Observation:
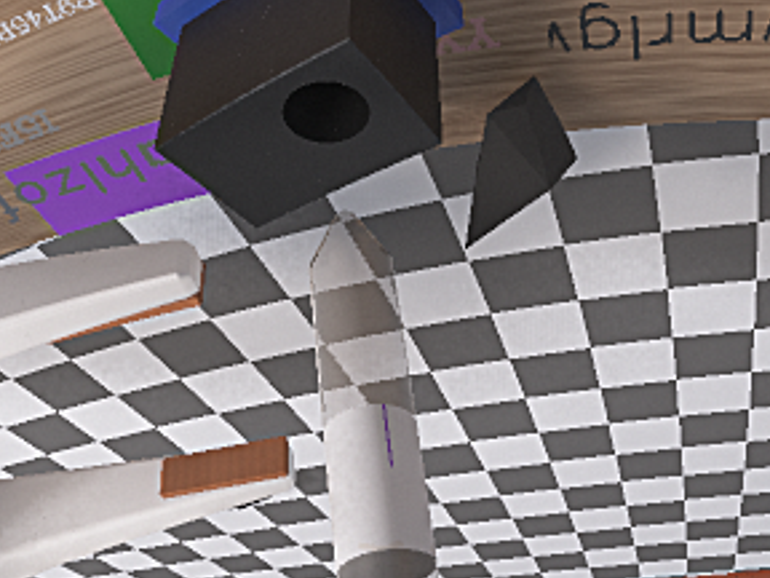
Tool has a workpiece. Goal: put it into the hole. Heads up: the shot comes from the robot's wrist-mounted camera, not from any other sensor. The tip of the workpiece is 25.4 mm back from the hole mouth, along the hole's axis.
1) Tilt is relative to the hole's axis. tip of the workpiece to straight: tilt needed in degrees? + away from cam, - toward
-4°

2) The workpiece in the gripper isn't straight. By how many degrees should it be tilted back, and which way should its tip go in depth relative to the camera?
4°, tip toward the camera

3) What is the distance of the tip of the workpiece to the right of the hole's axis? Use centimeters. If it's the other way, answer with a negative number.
0.52

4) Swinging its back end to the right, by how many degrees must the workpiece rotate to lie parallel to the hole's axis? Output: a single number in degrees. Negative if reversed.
-6

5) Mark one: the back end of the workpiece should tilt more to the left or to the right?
left

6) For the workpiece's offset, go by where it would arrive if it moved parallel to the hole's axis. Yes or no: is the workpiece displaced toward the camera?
No
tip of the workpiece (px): [344, 217]
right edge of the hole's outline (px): [369, 114]
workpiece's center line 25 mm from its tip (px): [354, 299]
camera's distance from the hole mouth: 21.8 cm
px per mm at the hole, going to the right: 4.4
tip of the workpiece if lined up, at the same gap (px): [322, 189]
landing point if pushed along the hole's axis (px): [347, 141]
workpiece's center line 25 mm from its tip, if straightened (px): [342, 305]
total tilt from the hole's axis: 7°
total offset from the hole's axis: 1.04 cm
